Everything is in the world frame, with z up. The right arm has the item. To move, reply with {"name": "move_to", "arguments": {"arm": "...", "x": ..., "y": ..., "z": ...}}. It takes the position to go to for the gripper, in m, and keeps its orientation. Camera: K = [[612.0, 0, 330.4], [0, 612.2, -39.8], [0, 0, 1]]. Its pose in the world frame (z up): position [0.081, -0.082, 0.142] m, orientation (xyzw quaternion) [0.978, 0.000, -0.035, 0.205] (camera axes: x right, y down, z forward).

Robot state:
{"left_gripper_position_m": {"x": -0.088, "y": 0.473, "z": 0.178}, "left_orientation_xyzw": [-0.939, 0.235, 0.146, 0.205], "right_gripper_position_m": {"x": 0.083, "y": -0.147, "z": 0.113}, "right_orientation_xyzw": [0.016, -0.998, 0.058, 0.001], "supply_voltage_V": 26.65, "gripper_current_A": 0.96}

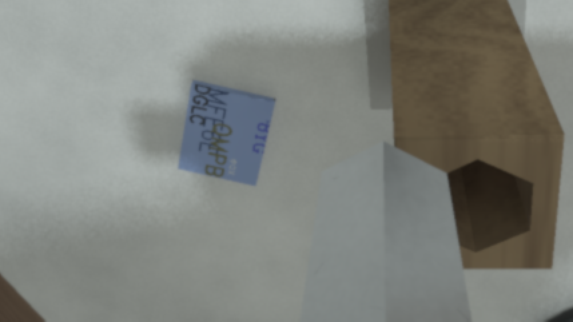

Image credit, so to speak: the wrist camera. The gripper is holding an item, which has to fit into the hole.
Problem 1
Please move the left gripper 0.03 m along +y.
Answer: {"name": "move_to", "arguments": {"arm": "left", "x": -0.088, "y": 0.503, "z": 0.178}}

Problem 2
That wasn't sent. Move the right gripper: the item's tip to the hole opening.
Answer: {"name": "move_to", "arguments": {"arm": "right", "x": 0.099, "y": -0.159, "z": 0.101}}
